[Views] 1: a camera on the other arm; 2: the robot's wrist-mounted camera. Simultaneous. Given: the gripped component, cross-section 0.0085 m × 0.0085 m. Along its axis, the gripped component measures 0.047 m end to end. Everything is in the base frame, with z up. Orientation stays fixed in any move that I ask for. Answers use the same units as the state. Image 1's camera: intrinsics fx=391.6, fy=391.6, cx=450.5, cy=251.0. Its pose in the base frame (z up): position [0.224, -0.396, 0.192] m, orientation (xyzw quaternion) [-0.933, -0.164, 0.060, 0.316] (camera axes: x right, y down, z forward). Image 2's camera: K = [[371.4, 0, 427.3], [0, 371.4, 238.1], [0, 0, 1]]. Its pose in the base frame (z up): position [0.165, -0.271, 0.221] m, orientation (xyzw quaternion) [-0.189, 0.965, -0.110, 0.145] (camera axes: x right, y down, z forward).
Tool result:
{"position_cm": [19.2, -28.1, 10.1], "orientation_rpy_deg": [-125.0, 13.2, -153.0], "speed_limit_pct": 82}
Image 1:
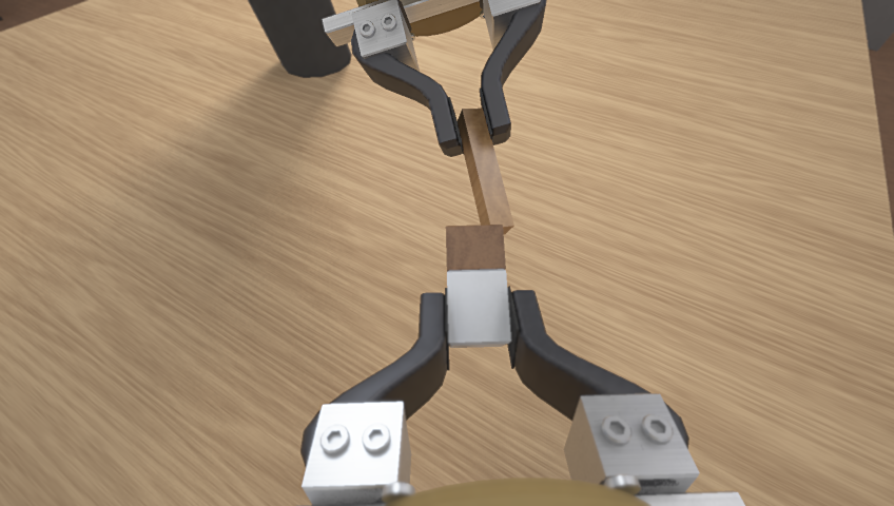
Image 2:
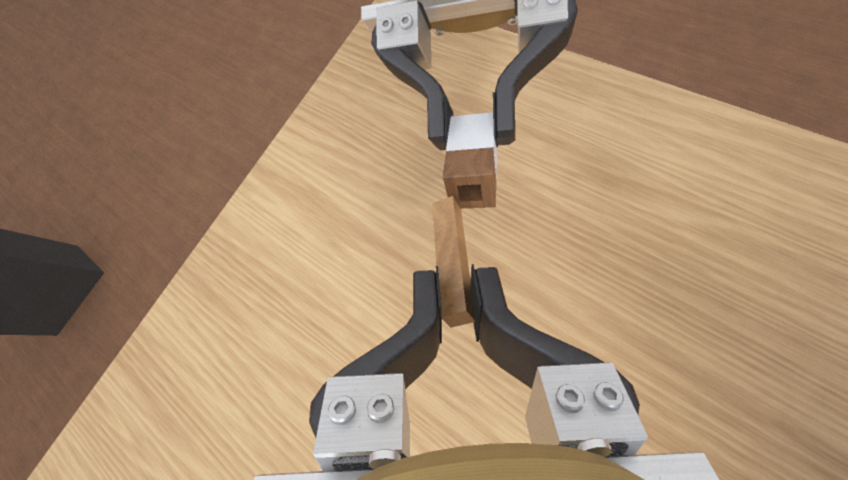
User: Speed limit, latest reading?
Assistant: 82%
